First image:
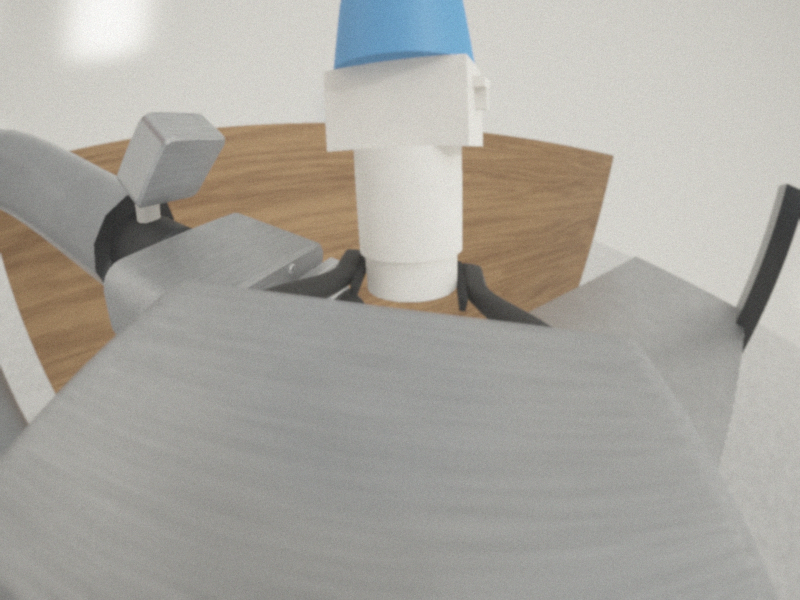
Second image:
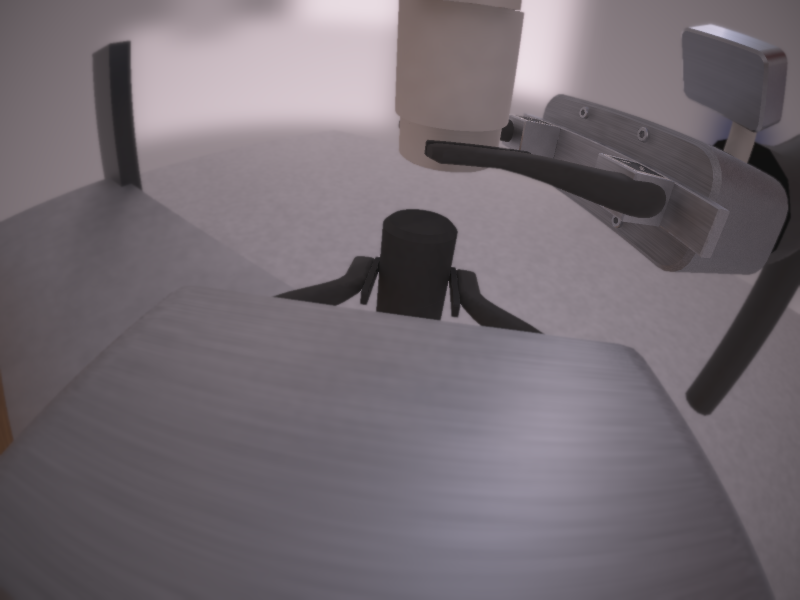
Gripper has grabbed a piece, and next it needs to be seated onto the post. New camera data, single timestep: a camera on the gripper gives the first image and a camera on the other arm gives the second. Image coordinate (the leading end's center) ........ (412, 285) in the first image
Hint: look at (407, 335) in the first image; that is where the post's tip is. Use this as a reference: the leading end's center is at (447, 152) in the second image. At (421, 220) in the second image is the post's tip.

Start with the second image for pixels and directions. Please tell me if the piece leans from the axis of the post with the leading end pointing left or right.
right

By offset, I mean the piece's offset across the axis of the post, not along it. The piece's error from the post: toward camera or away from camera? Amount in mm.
Away from camera, 0.9 mm.

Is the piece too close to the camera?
No.

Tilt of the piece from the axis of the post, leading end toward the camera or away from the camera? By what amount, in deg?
away, 10°

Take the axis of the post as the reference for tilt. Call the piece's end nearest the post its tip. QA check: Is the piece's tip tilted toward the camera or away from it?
The tip is tilted 10° away from the camera.

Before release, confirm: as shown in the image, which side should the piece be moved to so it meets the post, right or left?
Left

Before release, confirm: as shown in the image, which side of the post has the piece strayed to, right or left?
Right
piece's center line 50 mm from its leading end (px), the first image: (406, 132)
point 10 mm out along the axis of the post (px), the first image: (410, 312)
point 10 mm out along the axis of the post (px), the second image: (425, 192)
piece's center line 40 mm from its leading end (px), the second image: (460, 22)
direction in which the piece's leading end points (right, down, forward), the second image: [-0.04, 0.71, 0.70]
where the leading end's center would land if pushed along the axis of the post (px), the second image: (437, 222)
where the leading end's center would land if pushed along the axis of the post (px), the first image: (404, 343)

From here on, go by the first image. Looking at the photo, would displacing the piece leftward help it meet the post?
No

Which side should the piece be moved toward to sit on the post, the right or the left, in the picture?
right
